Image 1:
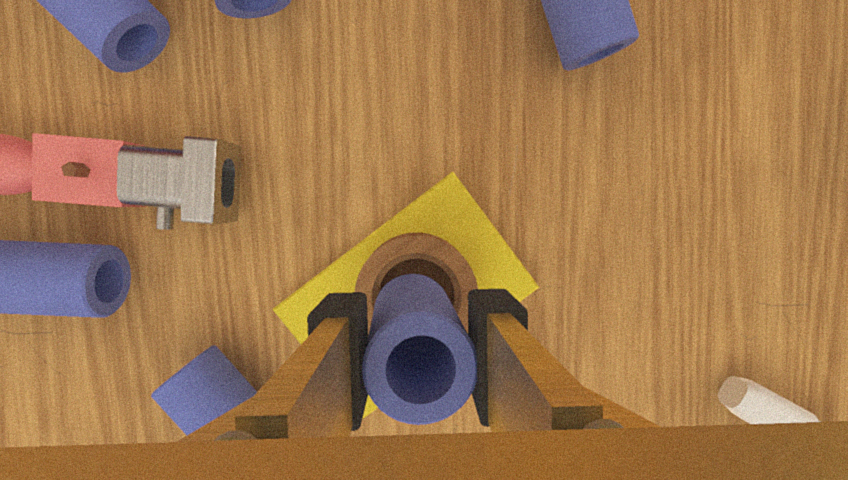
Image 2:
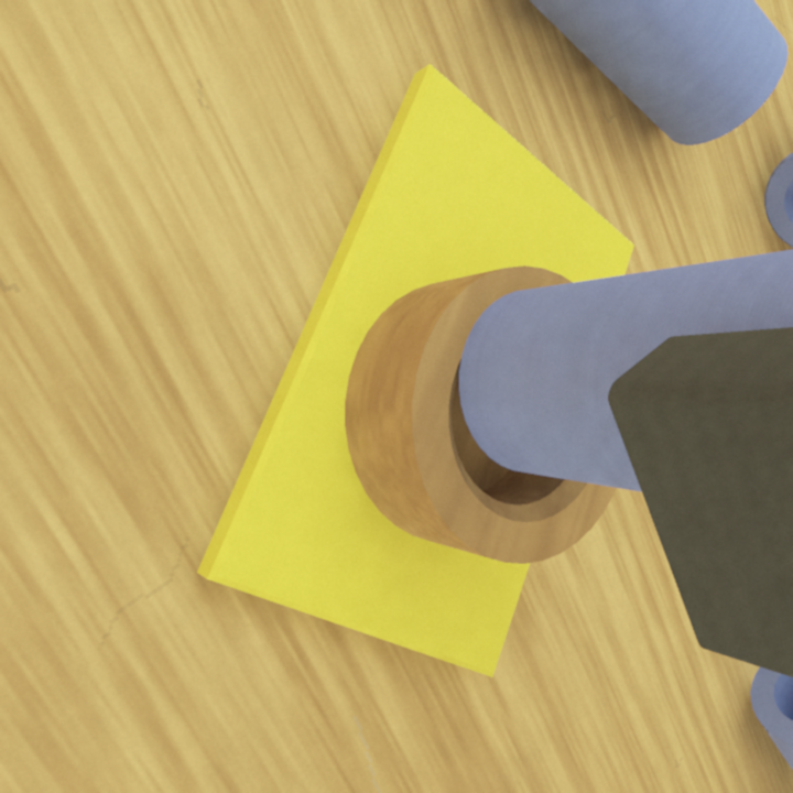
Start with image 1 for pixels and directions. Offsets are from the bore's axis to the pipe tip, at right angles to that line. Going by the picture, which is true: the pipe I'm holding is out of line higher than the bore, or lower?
lower
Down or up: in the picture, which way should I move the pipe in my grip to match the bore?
up
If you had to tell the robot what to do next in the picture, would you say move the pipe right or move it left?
I'd say move it right.
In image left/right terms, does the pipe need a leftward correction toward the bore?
No
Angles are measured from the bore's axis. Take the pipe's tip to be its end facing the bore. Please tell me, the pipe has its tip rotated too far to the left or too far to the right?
Too far to the left.
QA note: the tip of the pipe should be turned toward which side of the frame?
Right
